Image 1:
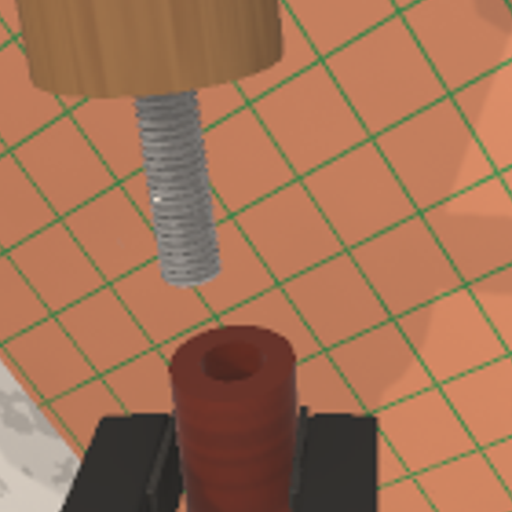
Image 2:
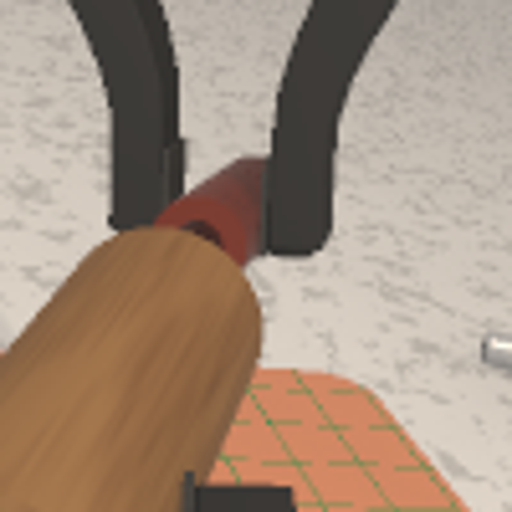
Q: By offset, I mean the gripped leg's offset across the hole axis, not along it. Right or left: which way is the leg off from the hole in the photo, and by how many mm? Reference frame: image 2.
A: Right, 3.2 mm
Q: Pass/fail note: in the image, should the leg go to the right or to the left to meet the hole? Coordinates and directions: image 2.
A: To the left
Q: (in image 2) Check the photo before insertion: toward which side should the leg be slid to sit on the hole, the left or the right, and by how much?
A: The left, 3.2 mm
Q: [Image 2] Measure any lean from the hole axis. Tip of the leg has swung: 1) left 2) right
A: 1
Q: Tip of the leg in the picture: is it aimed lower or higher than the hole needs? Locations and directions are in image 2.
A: higher
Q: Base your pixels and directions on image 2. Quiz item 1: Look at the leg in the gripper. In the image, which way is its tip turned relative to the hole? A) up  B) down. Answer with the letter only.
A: A
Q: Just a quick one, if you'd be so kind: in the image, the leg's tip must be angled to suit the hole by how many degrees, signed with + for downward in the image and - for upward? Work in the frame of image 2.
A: +5°
